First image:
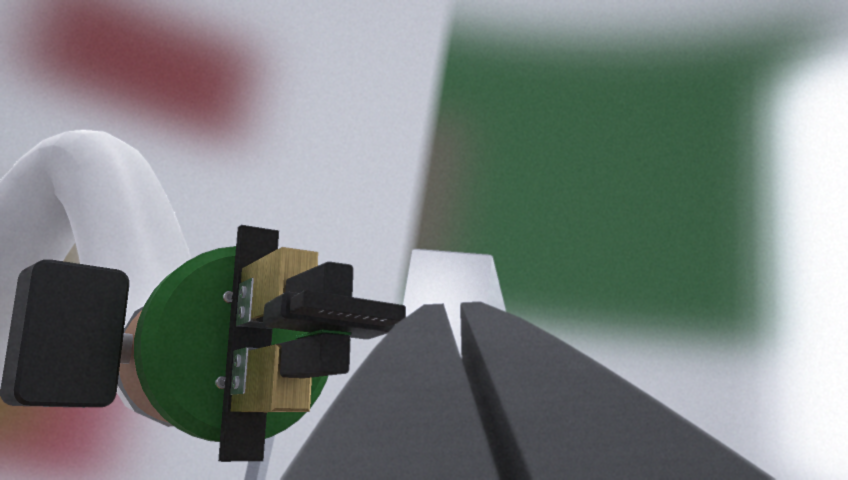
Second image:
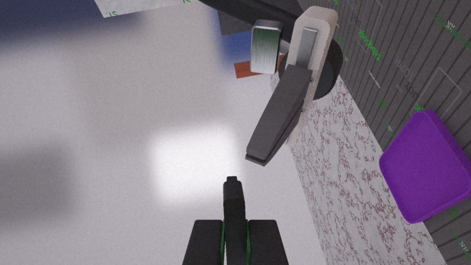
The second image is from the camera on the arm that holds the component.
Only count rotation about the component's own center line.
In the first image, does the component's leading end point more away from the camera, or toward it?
toward
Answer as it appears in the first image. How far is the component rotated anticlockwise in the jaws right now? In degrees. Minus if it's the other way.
-3
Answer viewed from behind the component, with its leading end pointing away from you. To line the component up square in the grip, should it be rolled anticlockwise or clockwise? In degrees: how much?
3° clockwise
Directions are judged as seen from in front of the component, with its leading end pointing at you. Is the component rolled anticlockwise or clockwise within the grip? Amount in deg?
3° clockwise
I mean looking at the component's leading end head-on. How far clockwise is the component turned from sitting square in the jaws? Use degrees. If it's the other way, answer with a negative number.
3
